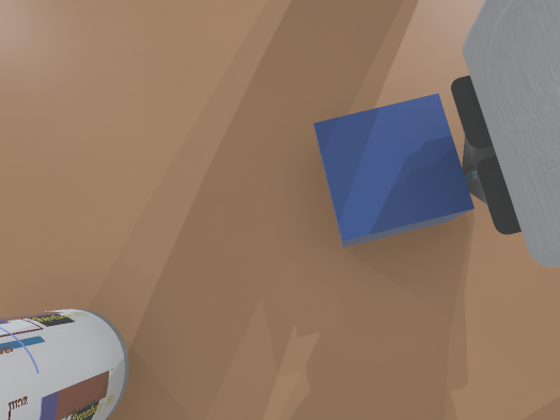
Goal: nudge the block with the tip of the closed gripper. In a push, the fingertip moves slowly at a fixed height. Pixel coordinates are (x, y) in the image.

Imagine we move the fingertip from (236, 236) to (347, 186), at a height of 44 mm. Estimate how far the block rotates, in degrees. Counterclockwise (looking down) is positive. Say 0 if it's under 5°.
0
